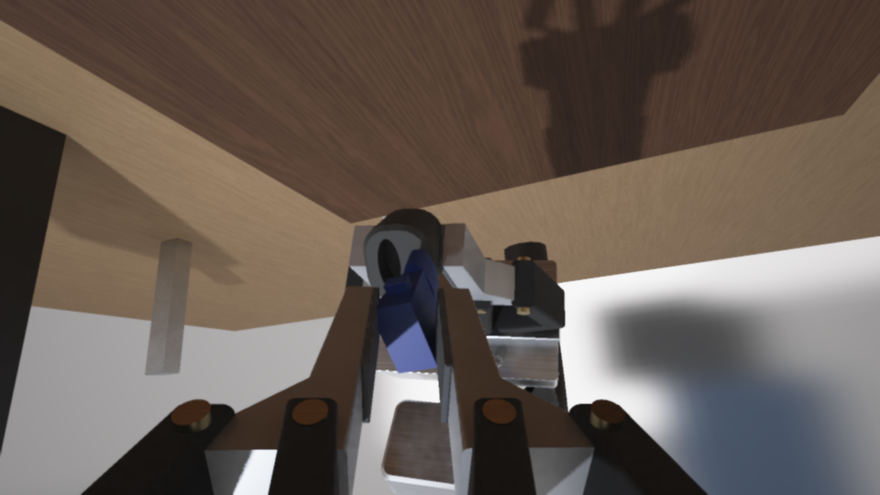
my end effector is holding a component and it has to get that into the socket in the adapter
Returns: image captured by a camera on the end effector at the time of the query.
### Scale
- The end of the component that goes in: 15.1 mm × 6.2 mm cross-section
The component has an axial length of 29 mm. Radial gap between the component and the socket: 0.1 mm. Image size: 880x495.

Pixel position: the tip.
(426, 267)

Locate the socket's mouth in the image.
(389, 265)

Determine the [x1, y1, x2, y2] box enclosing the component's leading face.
[414, 249, 437, 286]

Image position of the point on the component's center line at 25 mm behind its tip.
(407, 328)

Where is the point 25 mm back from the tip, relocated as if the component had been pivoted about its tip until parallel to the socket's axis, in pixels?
(397, 315)

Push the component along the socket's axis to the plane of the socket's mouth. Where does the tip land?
(427, 265)

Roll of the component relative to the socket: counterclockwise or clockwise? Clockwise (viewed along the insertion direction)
counterclockwise

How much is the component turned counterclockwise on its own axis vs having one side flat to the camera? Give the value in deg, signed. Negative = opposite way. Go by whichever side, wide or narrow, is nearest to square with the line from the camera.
34

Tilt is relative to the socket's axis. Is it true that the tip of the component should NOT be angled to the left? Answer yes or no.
yes

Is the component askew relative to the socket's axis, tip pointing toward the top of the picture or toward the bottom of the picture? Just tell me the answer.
up

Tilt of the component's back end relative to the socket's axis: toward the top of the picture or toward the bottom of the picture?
down

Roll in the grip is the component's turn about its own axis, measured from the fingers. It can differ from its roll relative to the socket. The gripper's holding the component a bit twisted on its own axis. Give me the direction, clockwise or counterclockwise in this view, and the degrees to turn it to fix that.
Clockwise, 21°

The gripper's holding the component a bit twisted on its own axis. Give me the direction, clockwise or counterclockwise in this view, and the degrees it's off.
Counterclockwise, 21°

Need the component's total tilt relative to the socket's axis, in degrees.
9 degrees
